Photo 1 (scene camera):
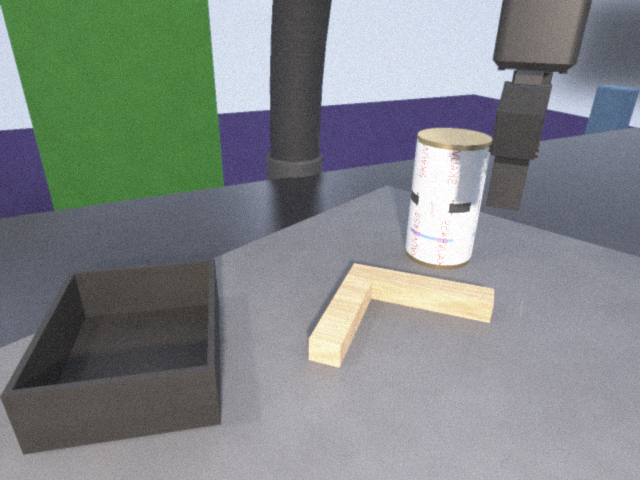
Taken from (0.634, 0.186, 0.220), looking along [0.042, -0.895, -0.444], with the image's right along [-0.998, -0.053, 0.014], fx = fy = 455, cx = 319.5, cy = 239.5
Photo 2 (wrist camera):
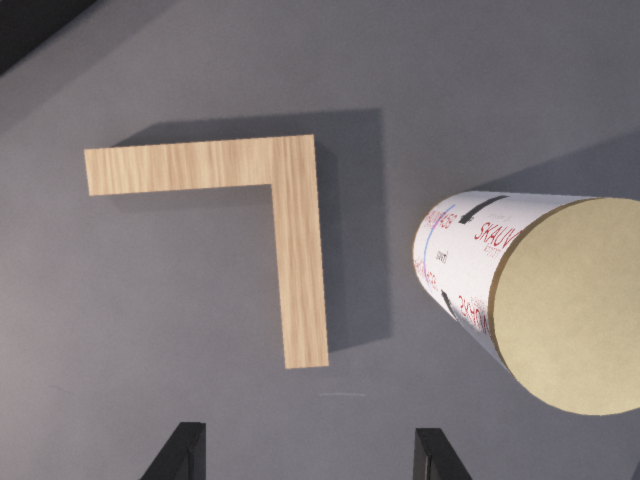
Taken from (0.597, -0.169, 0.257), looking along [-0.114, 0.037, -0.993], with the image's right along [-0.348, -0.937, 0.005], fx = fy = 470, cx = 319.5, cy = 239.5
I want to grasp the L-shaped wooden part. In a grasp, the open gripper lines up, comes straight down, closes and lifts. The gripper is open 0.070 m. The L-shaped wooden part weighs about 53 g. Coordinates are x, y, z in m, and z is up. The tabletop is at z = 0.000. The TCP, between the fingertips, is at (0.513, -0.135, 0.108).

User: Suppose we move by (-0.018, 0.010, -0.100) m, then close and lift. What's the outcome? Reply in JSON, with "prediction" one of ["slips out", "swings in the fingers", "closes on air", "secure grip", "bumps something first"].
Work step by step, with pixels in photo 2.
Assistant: Open fingertips: (244, 383) and (370, 387)
Their height above the table: 0.008 m
Way in: clear.
Between the pads: nothing. They close 0.003 m to the side of it.
Answer: {"prediction": "closes on air"}

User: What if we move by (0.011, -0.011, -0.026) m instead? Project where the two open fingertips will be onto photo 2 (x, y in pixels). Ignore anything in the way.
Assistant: (236, 379) and (416, 383)

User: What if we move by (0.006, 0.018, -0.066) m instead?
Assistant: (199, 373) and (346, 377)

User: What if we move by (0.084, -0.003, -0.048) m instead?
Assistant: (164, 205) and (332, 210)
